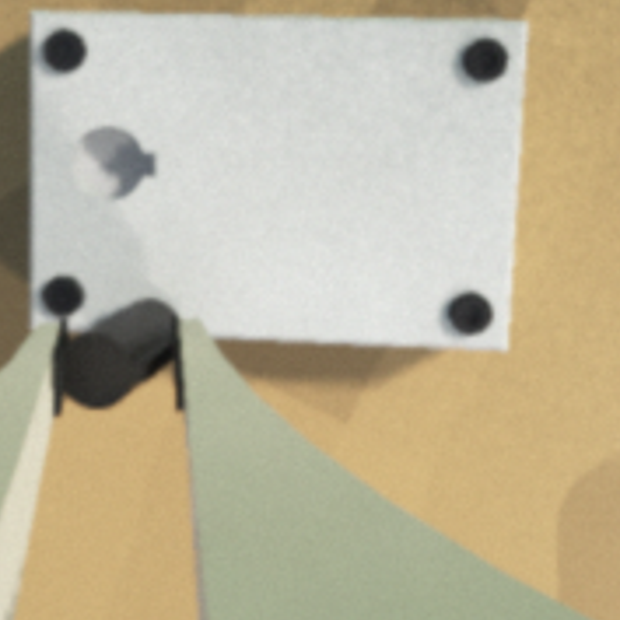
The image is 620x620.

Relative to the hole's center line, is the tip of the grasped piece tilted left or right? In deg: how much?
Right, 7°
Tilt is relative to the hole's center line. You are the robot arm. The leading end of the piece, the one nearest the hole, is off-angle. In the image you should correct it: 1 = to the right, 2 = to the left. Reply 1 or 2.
2
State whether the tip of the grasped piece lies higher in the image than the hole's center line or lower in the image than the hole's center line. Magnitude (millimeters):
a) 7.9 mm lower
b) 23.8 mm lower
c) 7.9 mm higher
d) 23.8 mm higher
b
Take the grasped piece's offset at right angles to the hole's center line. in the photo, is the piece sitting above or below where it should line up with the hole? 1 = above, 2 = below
2
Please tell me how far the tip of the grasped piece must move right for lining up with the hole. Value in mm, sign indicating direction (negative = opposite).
-6.5
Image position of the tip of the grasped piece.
x=150, y=332
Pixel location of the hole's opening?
x=108, y=163
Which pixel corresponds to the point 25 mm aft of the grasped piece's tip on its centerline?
x=96, y=370
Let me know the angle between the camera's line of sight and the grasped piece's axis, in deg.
19°
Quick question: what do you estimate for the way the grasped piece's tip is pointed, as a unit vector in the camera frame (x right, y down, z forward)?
[0.23, -0.14, 0.96]
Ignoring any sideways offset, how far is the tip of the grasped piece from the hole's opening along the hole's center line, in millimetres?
Hard to tell from nearly end-on: about 0 to 12 mm. A side view would help.
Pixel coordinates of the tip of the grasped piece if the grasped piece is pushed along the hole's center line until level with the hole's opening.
x=154, y=327
